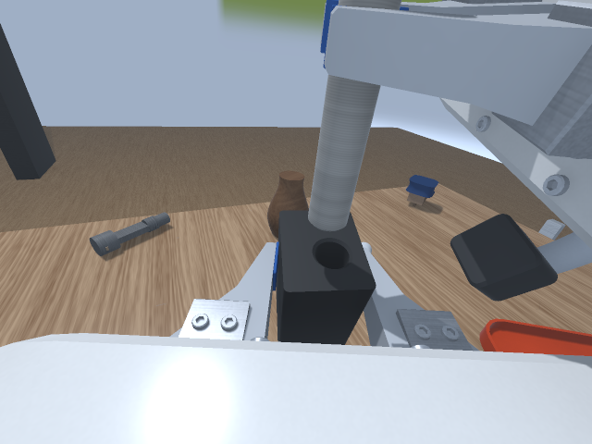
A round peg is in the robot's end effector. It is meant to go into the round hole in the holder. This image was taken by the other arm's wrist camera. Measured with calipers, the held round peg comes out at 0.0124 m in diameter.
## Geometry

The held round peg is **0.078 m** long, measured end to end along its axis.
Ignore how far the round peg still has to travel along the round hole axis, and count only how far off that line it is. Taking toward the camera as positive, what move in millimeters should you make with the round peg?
-1 mm
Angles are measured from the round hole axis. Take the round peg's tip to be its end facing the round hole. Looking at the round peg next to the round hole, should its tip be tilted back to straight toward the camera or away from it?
Its tip should be tilted back away from the camera.
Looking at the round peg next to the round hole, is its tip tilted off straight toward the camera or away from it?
Its tip is tilted off toward the camera.
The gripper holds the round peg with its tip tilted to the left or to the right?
The tip is tilted to the right.
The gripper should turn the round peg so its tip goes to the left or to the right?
So the tip goes to the left.
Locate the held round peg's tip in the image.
[326, 222]
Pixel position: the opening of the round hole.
[332, 252]
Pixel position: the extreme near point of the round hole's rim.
[329, 266]
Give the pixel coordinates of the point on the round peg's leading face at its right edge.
[342, 225]
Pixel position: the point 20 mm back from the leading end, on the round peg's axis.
[338, 162]
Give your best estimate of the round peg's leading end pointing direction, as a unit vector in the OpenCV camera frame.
[-0.09, 0.83, 0.55]
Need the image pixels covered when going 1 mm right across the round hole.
2.8
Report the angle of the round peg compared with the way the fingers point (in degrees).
89 degrees
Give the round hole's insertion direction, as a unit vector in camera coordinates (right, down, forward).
[-0.08, 0.72, 0.69]
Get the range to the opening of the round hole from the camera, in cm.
9.5 cm
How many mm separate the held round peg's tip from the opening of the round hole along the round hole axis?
15 mm
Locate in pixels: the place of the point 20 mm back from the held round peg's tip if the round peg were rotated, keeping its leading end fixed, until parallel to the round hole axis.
[338, 168]
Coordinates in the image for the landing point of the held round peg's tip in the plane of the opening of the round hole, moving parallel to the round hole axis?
[320, 252]
